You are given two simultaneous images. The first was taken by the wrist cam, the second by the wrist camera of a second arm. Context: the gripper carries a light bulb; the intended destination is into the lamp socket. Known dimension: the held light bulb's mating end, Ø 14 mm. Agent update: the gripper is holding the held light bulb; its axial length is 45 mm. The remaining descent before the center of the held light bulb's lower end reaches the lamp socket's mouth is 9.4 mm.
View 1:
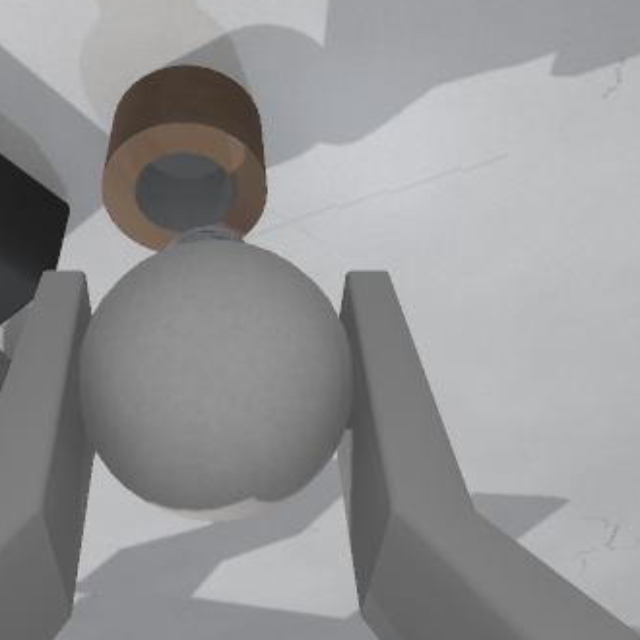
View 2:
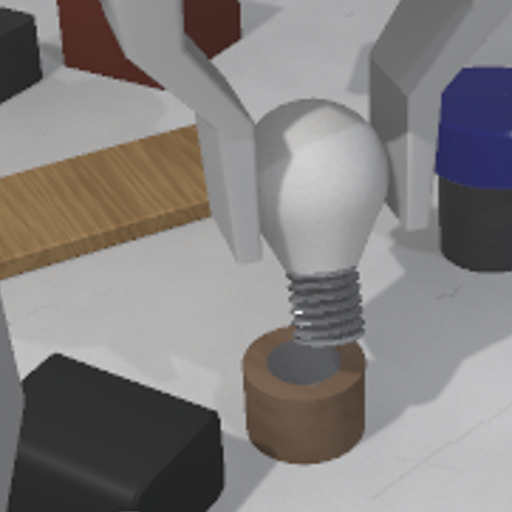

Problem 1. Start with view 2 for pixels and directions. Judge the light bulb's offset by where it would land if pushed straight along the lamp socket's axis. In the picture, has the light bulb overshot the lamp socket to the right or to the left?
It has overshot to the right.

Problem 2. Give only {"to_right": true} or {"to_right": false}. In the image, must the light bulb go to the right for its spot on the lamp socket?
{"to_right": false}

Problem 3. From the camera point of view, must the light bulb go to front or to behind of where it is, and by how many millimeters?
To behind, 5.0 mm

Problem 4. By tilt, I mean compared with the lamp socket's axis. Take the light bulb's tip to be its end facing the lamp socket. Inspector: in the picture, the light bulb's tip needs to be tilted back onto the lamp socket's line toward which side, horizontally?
Left

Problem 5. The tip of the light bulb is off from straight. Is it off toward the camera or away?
toward

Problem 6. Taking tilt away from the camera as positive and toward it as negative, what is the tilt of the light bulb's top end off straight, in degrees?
+22°

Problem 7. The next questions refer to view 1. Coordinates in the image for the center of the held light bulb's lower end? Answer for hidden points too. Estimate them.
(206,270)

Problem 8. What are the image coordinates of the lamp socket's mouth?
(184,194)

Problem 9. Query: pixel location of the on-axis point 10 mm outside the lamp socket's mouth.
(182,238)

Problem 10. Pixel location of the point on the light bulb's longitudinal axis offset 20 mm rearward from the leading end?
(211,330)

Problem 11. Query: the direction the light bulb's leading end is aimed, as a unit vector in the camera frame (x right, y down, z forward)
[-0.04, -0.33, 0.94]

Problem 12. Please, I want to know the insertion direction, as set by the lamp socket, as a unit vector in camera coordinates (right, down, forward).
[0.00, -0.66, 0.75]

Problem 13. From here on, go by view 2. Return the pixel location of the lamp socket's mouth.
(303,361)

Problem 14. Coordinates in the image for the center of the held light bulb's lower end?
(329,337)

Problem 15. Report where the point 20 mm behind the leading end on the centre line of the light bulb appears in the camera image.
(318,233)

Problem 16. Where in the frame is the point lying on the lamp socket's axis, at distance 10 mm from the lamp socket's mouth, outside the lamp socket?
(302,319)

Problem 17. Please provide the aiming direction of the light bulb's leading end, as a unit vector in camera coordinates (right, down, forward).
[0.11, 0.98, 0.14]

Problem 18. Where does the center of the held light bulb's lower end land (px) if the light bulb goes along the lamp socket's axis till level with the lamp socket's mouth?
(330,376)

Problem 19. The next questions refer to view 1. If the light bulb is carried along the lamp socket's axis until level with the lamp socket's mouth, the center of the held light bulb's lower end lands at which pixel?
(207,227)

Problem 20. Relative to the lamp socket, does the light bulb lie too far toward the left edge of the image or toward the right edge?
It lies too far toward the right edge.

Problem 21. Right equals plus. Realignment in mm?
-3.5 mm
